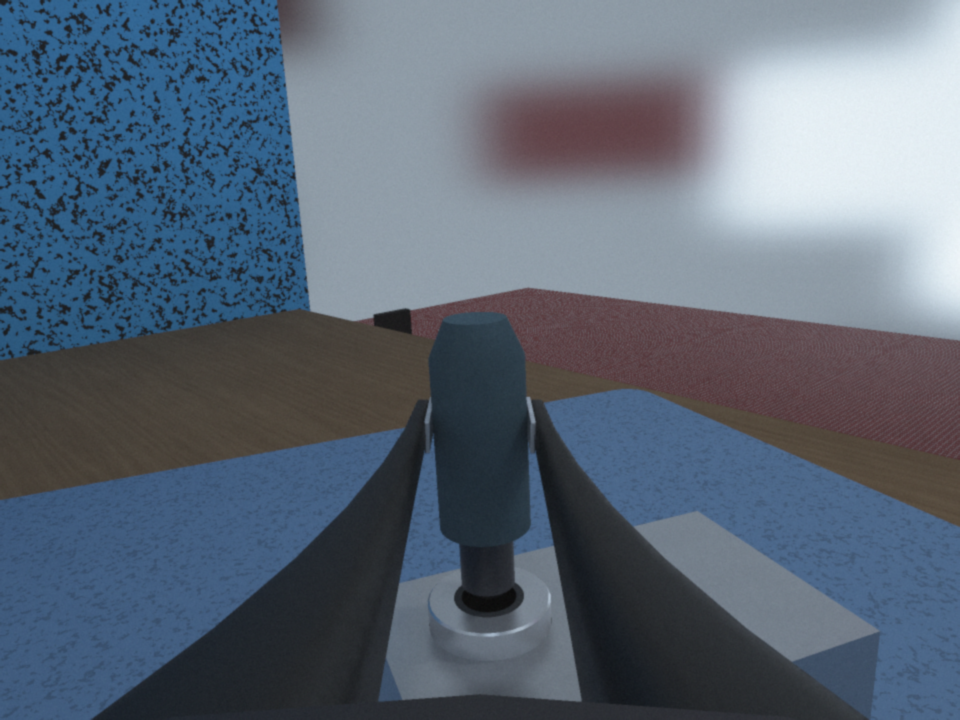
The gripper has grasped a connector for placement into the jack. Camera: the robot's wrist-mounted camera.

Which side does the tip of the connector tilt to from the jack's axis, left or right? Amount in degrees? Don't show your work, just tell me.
right, 0.2°

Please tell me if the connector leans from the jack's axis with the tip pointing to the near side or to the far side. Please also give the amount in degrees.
0.0°

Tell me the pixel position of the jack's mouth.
(489, 596)

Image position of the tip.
(488, 587)

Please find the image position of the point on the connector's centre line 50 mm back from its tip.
(475, 342)

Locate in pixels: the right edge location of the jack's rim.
(516, 594)

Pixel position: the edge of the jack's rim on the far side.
(488, 580)

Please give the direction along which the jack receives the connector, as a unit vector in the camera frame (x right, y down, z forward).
[0.05, 0.97, 0.25]

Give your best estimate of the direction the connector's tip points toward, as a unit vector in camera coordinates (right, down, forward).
[0.05, 0.97, 0.25]

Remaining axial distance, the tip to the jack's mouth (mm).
1.9 mm

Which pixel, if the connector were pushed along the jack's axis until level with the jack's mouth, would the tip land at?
(489, 596)
